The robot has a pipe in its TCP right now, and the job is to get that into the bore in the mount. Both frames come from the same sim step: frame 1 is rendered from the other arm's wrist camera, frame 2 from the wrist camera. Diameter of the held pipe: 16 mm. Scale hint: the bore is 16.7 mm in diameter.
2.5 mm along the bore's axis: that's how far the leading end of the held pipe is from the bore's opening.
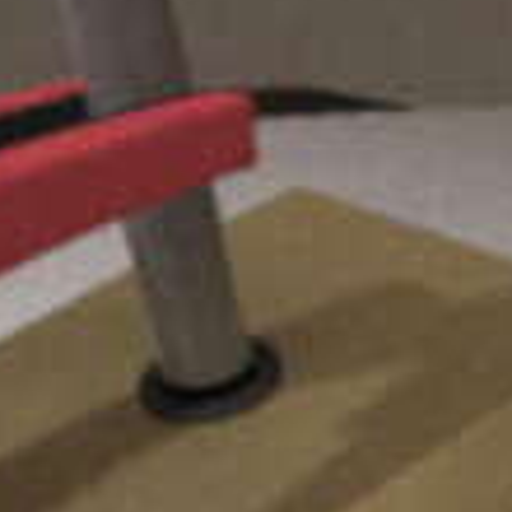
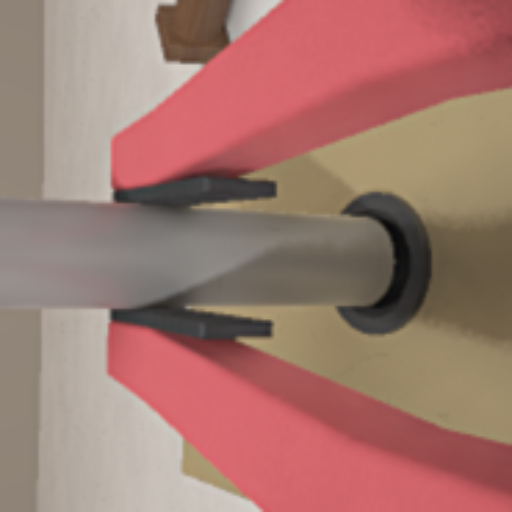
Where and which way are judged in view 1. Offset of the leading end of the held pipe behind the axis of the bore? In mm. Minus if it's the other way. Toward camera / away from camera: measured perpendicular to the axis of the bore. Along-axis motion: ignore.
-0.3
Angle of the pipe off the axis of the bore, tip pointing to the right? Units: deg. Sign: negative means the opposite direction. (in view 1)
0
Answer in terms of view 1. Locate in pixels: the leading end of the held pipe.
(206, 360)
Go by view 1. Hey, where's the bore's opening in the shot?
(208, 371)
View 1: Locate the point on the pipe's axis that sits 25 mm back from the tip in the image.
(174, 234)
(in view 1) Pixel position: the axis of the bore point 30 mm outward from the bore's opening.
(170, 220)
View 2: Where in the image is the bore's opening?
(371, 263)
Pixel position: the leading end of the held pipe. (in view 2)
(362, 261)
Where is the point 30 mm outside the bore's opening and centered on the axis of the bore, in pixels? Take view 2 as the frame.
(246, 260)
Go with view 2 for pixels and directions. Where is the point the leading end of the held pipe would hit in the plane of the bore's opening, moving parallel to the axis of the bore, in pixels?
(371, 261)
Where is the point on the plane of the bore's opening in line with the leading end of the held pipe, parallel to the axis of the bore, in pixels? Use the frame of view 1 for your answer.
(209, 372)
